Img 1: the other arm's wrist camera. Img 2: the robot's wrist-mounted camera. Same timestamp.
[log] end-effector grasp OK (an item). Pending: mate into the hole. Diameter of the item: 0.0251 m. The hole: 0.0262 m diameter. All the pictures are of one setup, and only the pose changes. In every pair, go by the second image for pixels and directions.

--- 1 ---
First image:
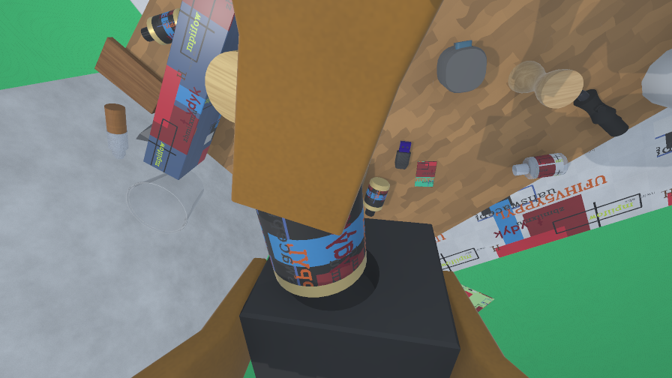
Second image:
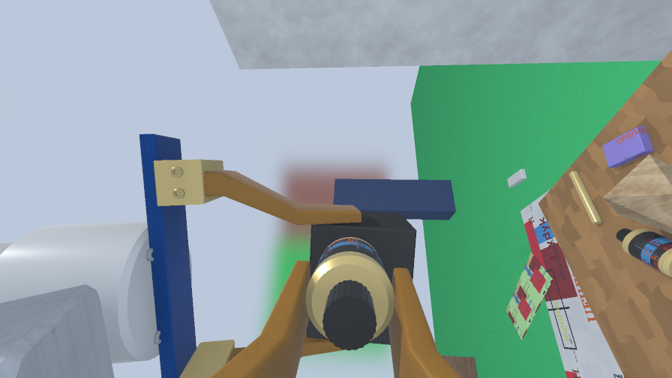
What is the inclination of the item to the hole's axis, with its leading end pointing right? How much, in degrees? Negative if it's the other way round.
-0.6
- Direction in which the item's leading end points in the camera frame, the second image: [0.06, 0.02, 1.00]

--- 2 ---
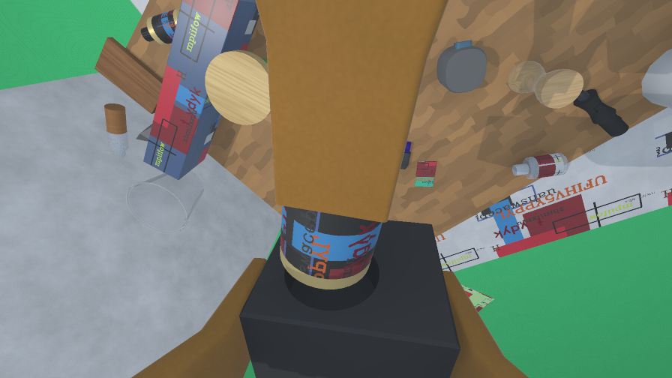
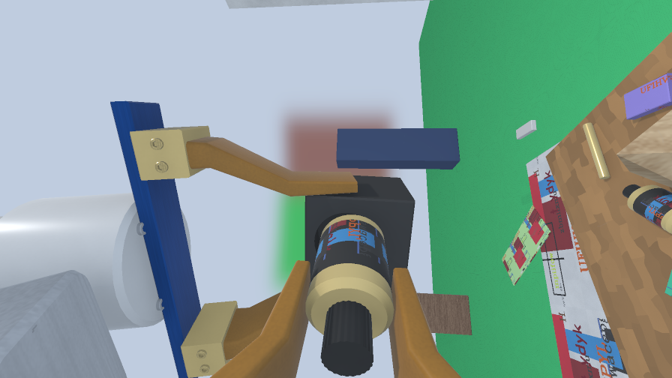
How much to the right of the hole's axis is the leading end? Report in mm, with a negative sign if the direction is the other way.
2
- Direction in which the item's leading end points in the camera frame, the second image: [0.08, -0.40, 0.91]
